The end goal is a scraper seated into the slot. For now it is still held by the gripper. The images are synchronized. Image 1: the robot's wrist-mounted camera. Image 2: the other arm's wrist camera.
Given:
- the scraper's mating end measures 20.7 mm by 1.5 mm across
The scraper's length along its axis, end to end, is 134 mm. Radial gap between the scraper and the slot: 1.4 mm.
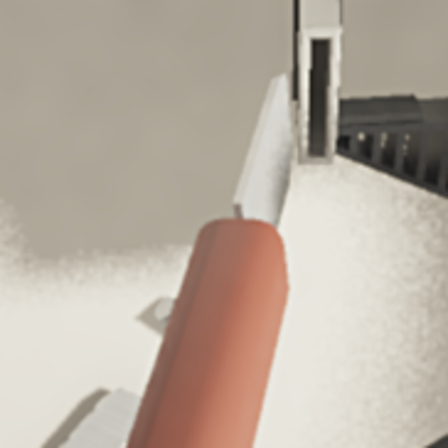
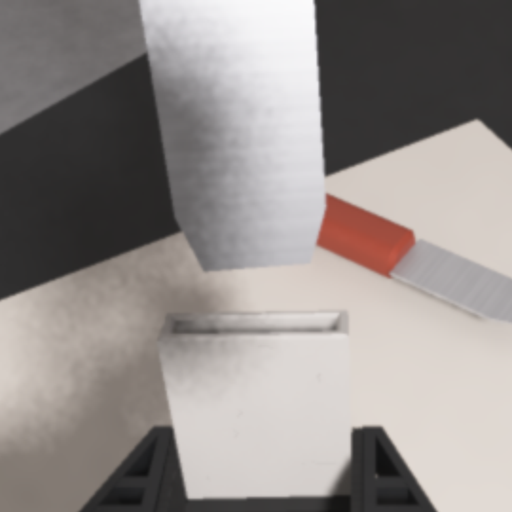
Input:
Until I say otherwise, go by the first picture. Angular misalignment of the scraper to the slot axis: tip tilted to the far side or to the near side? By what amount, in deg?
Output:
2° to the near side
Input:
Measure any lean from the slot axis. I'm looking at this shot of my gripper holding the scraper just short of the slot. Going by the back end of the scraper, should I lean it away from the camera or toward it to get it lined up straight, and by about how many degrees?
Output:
Toward the camera, 2°
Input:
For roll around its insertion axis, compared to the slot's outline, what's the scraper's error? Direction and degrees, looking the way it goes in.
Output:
Counterclockwise 6°
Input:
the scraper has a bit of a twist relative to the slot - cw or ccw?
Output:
ccw
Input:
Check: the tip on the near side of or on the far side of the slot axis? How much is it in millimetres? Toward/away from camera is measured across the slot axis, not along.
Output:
0.5 mm to the near side
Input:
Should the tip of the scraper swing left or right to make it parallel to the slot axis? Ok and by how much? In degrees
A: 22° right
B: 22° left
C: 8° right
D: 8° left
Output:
D
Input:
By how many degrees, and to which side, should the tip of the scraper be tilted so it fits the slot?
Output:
8° to the left
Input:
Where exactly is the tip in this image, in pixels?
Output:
(287, 113)
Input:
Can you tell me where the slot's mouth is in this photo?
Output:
(318, 101)
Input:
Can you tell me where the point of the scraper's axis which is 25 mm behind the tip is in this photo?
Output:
(267, 183)
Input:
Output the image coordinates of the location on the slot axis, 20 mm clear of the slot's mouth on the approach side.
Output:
(318, 151)
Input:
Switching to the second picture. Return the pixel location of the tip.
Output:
(257, 266)
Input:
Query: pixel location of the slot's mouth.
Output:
(254, 323)
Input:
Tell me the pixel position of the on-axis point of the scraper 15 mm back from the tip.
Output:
(245, 157)
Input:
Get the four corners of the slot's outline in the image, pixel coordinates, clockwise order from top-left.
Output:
(174, 317), (336, 314), (336, 329), (170, 332)
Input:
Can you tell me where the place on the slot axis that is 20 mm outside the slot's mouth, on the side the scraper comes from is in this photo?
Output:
(240, 184)
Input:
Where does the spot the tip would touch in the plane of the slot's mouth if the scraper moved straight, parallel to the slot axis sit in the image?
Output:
(260, 302)
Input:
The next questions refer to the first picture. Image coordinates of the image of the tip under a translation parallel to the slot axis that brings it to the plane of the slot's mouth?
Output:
(287, 99)
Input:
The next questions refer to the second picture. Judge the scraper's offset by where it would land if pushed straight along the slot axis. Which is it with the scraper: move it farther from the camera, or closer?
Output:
Move it closer to the camera, 5.9 mm.
